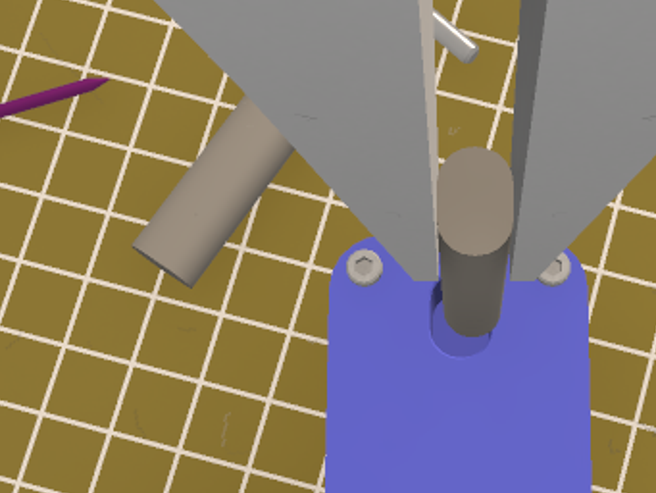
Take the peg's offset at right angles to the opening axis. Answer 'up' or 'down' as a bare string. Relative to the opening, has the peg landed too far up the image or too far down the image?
up

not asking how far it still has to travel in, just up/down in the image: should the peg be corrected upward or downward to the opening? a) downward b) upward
a

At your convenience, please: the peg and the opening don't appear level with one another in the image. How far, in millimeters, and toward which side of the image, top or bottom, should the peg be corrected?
Toward the bottom, 1.2 mm

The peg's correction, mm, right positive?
-1.8 mm

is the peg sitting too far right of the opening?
yes
